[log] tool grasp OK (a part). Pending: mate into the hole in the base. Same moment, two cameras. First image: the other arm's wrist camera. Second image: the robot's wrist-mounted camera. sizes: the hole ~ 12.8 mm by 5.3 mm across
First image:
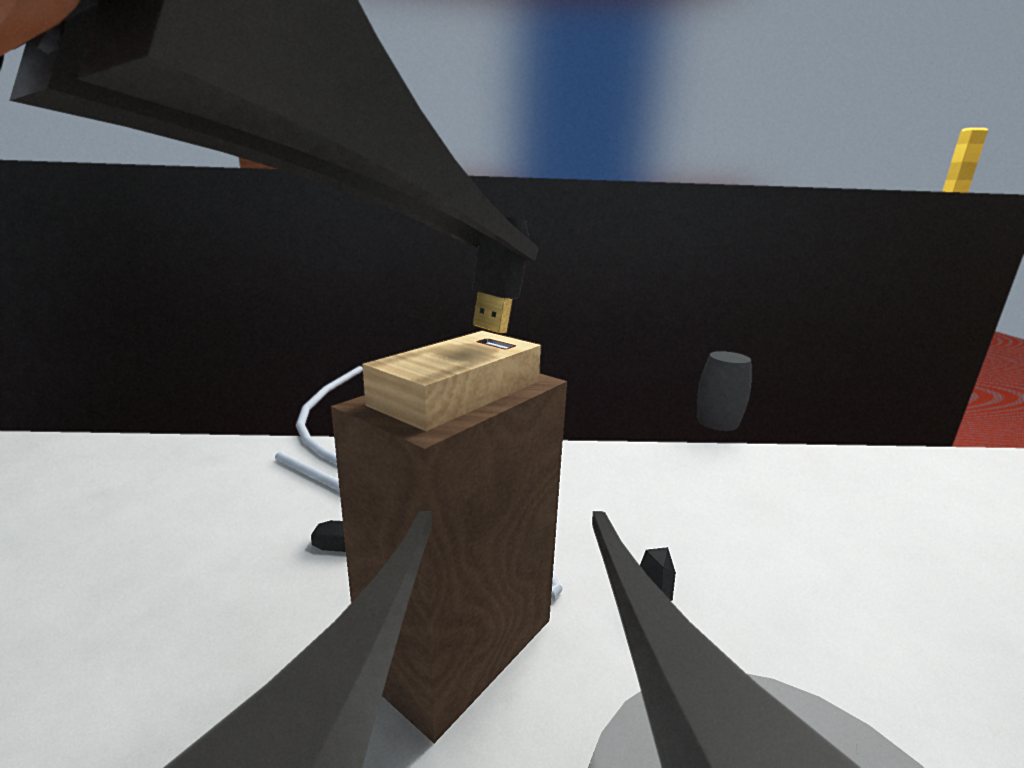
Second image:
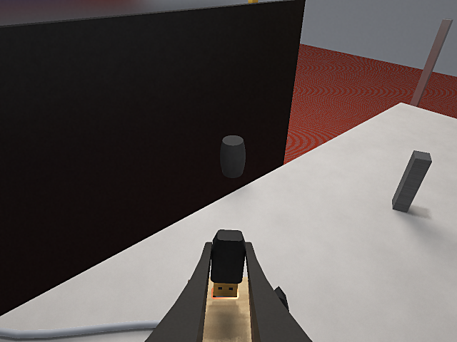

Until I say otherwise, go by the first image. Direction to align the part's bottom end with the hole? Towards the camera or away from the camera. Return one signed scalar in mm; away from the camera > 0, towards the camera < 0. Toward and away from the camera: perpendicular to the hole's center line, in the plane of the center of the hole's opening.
+3

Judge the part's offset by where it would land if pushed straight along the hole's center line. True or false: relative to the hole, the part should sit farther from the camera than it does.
True

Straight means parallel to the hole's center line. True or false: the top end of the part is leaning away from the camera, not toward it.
True

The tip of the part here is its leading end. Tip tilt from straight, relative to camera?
4° toward the camera.

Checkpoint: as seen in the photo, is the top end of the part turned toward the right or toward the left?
right
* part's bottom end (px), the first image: (489, 328)
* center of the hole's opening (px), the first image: (496, 343)
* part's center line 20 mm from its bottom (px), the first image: (499, 270)
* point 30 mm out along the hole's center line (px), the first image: (497, 257)
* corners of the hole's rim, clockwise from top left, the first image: (477, 341), (487, 338), (514, 345), (505, 348)
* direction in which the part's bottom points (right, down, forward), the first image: [-0.18, 0.95, 0.27]
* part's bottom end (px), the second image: (224, 292)
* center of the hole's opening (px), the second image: (225, 292)
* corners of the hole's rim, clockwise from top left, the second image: (213, 288), (236, 288), (237, 297), (212, 297)
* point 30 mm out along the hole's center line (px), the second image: (224, 256)
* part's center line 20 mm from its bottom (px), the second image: (227, 263)
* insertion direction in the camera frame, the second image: [0.00, 0.81, 0.58]
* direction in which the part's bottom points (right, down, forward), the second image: [-0.07, 0.89, 0.45]
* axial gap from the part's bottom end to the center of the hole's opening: 6 mm
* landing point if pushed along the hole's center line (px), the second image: (224, 299)
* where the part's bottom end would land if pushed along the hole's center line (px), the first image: (489, 345)
